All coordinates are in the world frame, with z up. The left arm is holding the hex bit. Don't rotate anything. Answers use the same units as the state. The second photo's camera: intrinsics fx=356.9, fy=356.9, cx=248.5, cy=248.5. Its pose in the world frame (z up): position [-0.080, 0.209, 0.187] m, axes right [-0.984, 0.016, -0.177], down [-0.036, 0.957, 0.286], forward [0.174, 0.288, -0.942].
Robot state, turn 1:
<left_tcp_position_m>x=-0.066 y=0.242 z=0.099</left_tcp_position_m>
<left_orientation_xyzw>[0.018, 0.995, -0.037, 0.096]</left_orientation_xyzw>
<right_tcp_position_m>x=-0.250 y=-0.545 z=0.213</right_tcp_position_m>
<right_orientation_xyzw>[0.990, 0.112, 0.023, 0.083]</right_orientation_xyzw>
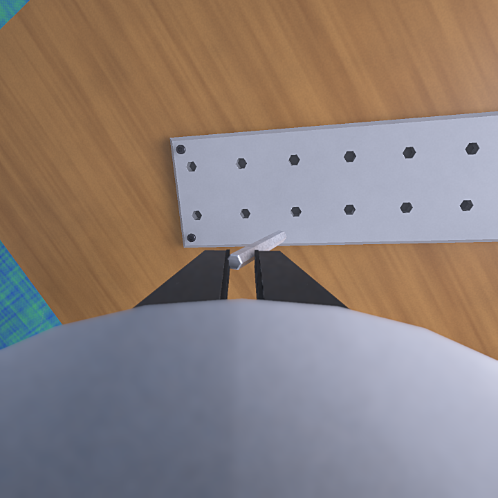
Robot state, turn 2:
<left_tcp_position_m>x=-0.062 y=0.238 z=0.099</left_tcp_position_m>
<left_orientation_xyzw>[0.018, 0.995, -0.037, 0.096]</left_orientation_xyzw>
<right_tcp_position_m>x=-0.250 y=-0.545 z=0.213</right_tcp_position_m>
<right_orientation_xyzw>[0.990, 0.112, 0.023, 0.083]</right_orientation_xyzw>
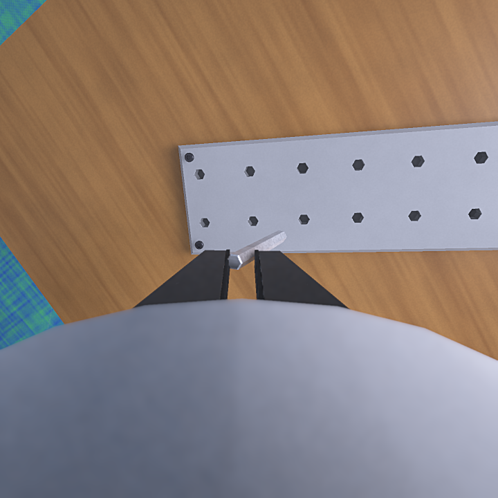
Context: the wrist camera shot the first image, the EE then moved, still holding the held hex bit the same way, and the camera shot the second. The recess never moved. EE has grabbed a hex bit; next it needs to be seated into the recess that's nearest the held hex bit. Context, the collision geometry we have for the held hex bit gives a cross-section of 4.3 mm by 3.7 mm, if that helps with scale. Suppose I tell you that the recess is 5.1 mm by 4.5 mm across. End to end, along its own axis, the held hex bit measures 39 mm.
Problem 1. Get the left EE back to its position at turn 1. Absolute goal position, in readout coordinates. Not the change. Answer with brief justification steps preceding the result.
Now at x=-0.062 y=0.238 z=0.099
Move by x=-0.004 y=0.004 z=0.000
x: -0.062 - 0.004 = -0.066
y: 0.238 + 0.004 = 0.242
z: 0.099 + 0.000 = 0.099
Answer: x=-0.066 y=0.242 z=0.099
